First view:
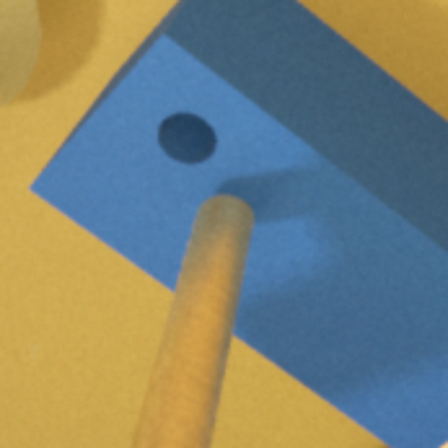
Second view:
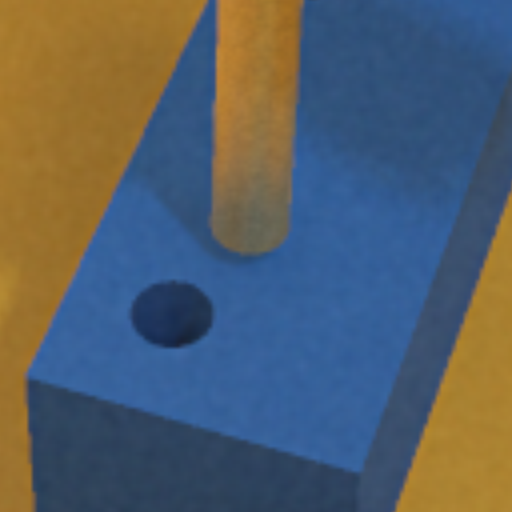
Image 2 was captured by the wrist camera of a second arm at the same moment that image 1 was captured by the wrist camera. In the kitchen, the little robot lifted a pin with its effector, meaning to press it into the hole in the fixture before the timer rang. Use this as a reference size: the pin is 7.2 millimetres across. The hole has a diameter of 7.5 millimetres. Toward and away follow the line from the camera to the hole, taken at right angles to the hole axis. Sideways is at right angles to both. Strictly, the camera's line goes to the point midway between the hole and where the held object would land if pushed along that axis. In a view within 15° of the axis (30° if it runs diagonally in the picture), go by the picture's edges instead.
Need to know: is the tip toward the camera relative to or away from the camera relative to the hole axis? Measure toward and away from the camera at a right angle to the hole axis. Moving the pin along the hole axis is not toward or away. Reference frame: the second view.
Away

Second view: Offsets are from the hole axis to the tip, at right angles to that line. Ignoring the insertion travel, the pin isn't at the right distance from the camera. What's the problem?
It's too far from the camera.

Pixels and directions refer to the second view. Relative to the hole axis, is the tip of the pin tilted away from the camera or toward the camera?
Toward

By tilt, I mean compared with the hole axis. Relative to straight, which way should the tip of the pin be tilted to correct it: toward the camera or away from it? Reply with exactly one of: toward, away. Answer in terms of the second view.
away
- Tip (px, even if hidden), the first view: [226, 212]
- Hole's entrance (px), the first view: [187, 138]
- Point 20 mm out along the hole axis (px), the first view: [125, 255]
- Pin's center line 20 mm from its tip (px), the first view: [193, 351]
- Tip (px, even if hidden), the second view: [249, 234]
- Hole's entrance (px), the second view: [172, 314]
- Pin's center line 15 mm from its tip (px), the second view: [255, 112]
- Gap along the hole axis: 1.6 mm
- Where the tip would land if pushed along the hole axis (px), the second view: [249, 244]
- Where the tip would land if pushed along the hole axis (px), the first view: [230, 203]
